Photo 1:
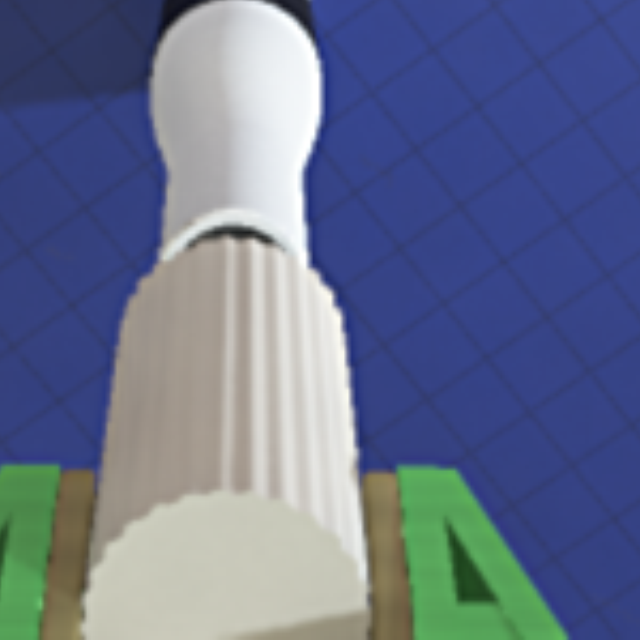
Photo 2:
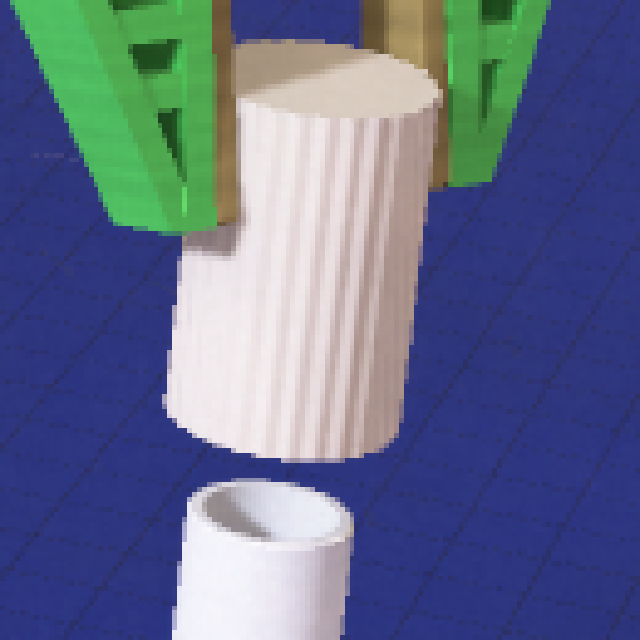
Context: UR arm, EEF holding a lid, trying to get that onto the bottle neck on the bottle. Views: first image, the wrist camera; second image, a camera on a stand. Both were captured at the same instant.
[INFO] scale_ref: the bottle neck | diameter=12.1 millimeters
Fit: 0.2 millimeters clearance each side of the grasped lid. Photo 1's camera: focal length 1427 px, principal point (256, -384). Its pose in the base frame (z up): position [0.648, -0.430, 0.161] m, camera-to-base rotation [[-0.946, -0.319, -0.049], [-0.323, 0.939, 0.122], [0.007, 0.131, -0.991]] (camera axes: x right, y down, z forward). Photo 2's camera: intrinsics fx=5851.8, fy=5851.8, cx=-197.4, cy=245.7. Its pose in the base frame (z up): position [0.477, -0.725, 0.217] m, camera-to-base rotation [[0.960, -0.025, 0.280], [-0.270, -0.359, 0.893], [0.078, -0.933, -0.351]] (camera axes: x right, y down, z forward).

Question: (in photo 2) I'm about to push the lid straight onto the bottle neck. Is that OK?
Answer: Yes. It's lined up and straight, so slide it straight on.
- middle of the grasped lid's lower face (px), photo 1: (231, 341)
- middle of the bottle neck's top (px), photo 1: (233, 281)
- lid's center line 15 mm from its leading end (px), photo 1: (229, 488)
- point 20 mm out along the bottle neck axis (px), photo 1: (230, 460)
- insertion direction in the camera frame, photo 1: [-0.01, -0.13, 0.99]
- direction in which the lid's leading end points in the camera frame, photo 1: [-0.01, -0.13, 0.99]
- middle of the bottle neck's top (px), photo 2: (270, 512)
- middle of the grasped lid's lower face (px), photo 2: (282, 415)
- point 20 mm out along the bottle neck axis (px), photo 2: (301, 252)
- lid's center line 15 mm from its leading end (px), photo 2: (305, 218)
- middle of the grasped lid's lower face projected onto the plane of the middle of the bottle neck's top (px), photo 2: (270, 511)
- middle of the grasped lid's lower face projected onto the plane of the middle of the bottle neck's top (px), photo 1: (232, 282)

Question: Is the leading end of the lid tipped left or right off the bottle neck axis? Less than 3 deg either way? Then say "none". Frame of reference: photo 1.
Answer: none
